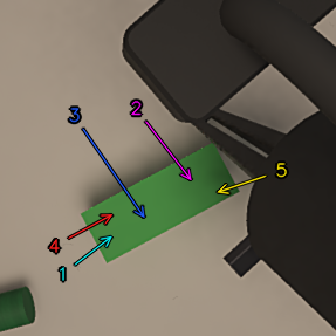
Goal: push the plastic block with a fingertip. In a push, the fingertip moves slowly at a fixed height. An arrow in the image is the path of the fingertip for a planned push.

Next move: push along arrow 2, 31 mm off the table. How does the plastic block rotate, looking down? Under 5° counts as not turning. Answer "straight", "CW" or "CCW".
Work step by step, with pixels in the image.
The push goes from [146, 121] to [190, 179].
In the image, it goes mostly down.
The center of mass is at [158, 201].
The push's line passes right of the center of mass.
Pushing down, right of the center of mass, turns it clockwise.
Answer: CW
